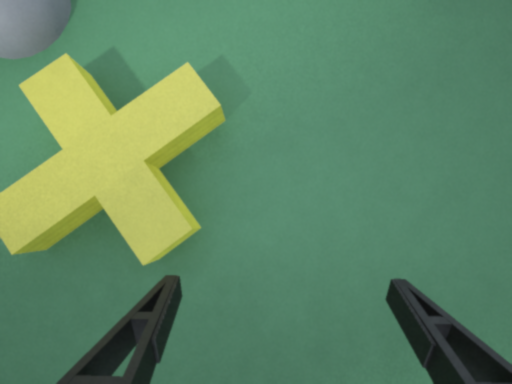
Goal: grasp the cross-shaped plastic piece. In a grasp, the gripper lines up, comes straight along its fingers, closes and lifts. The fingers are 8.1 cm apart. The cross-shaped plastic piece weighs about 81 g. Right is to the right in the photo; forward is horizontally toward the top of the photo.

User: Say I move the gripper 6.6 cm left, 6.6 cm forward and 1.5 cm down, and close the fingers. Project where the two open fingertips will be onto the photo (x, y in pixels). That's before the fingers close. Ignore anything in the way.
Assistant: [54, 135] and [225, 137]

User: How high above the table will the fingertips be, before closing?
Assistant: 1.1 cm

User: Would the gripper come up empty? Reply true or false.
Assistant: false

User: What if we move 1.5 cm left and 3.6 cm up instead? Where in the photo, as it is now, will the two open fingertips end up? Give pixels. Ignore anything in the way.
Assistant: [85, 318] and [395, 324]

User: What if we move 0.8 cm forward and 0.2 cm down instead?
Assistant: [183, 263] and [383, 267]
